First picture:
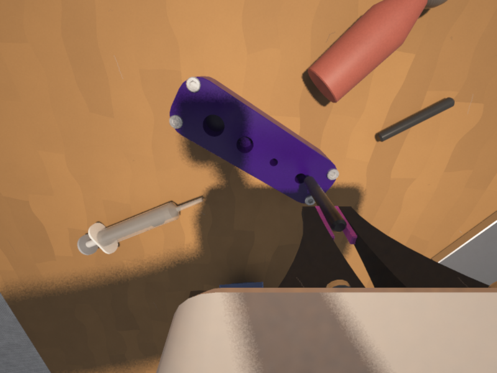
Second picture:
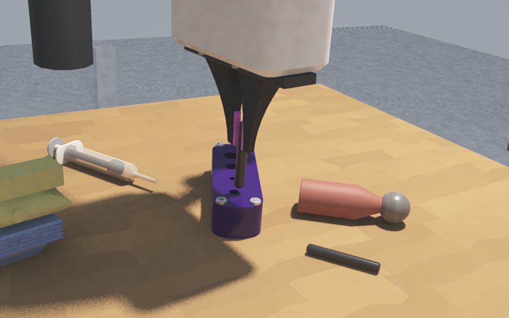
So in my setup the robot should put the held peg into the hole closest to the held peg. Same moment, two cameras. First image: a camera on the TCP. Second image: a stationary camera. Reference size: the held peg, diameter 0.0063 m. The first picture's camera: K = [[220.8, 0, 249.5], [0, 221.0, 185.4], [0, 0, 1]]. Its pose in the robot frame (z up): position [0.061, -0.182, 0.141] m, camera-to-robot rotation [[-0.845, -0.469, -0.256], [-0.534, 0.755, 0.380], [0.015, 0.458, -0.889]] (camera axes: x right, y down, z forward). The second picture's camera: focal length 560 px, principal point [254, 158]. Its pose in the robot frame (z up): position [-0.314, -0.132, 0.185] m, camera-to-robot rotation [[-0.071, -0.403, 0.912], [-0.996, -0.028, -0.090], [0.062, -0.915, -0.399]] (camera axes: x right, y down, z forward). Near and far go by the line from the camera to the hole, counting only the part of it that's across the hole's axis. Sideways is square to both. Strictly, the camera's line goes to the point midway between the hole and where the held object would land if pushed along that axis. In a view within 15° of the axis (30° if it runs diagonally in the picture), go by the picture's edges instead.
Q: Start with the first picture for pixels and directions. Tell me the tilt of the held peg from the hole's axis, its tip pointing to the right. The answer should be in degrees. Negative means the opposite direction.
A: -2
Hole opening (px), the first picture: [300, 178]
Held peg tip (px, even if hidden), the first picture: [308, 180]
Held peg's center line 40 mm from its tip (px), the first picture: [335, 221]
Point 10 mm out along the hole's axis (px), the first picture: [304, 186]
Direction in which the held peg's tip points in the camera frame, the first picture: [-0.04, -0.45, 0.89]
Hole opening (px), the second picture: [234, 191]
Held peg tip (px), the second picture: [239, 187]
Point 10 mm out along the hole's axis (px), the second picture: [234, 177]
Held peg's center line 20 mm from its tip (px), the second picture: [241, 158]
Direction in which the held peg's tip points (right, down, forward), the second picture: [-0.09, 0.91, 0.41]
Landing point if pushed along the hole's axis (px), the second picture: [238, 193]
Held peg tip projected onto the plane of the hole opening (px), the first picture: [306, 176]
